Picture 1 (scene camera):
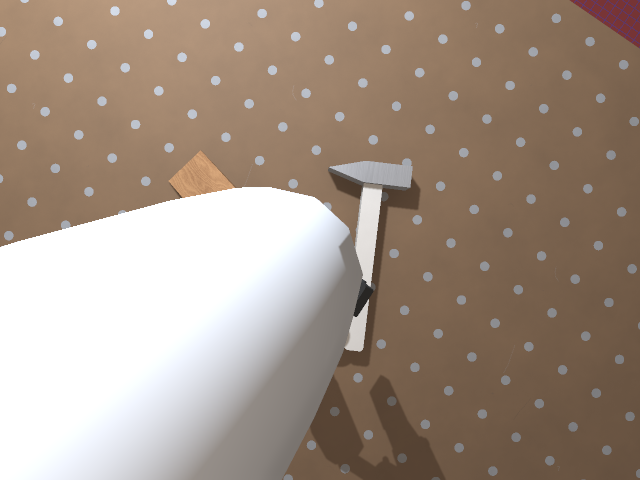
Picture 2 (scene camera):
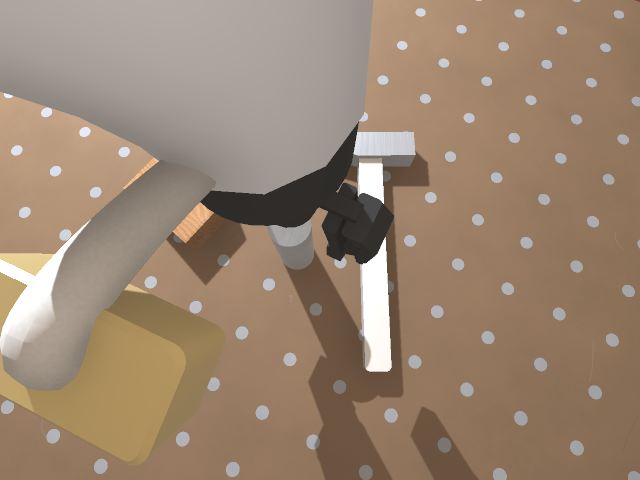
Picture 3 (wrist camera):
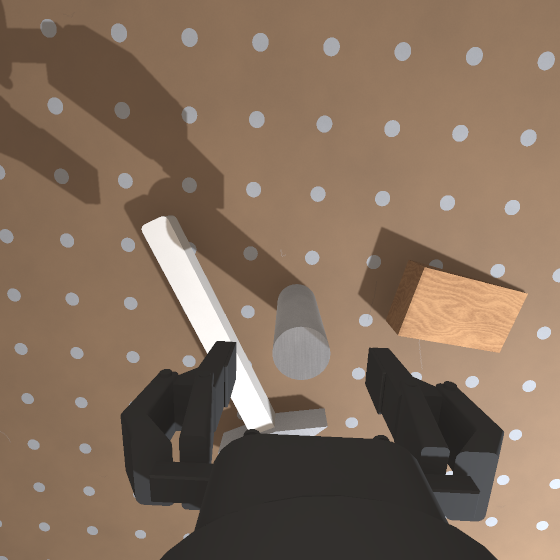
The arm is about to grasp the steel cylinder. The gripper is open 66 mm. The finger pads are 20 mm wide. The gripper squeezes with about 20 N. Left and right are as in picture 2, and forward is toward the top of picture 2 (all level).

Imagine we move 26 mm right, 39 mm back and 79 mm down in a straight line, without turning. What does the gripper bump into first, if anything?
The steel cylinder
